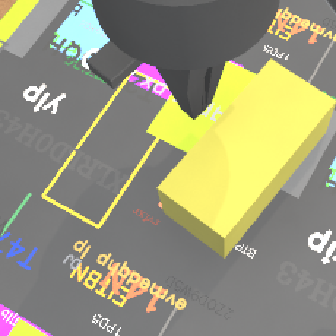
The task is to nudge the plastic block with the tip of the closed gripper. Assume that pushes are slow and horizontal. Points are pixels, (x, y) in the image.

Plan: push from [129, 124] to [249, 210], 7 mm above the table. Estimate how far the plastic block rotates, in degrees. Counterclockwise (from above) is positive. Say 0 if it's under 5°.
43
